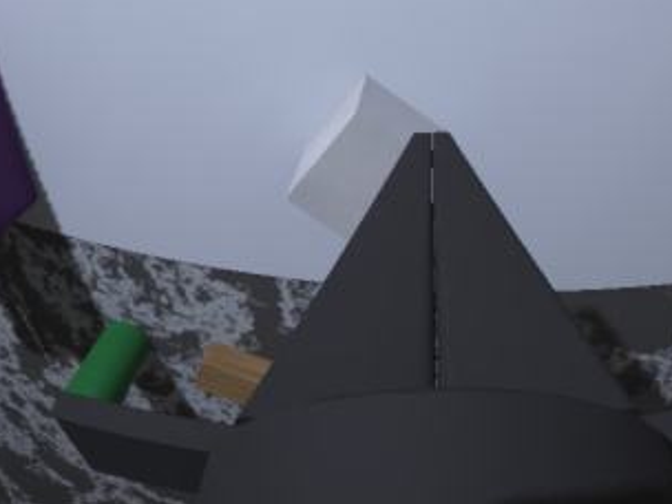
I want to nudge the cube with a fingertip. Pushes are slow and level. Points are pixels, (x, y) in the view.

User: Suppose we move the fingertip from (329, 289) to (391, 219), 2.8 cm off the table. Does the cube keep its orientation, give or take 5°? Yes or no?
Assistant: No
